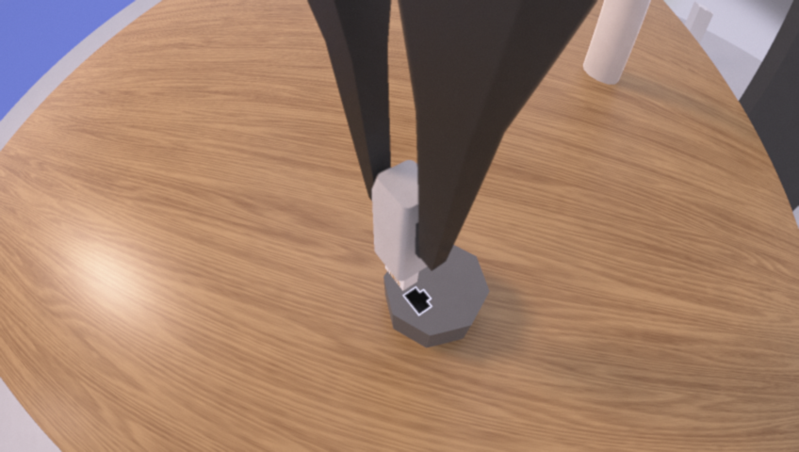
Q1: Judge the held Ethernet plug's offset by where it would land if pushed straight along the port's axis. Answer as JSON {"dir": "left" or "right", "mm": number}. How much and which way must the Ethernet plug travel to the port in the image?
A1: {"dir": "right", "mm": 7.6}
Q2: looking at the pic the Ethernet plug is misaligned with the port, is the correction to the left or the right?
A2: to the right
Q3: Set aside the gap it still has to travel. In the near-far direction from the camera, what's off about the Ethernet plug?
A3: It's too near the camera.
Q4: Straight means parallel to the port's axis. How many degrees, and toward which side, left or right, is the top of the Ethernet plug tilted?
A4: 1.7 degrees, right
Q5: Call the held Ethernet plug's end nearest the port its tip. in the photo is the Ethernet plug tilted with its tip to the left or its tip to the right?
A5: left
